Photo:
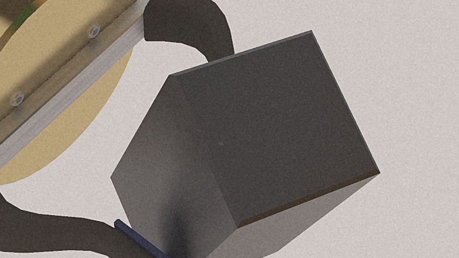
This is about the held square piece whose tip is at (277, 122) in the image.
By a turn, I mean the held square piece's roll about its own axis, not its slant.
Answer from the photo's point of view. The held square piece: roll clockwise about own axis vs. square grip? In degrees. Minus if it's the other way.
24.5
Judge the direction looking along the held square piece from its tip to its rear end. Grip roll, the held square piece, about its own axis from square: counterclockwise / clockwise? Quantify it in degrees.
24.5 deg clockwise
